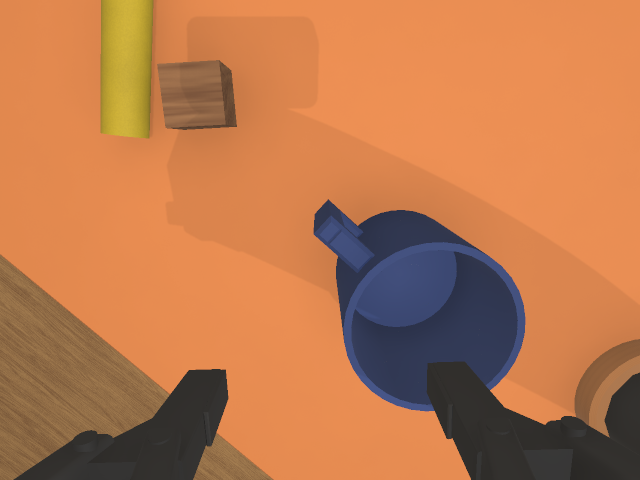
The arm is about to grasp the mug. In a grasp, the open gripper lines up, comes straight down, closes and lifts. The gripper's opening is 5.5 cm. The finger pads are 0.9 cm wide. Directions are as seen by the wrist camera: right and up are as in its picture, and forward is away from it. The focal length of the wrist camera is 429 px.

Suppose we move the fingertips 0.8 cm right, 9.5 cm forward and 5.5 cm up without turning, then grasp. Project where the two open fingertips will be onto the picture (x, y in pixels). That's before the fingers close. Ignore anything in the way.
(284, 209) and (394, 205)

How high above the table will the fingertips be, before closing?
6.1 cm

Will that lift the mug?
No
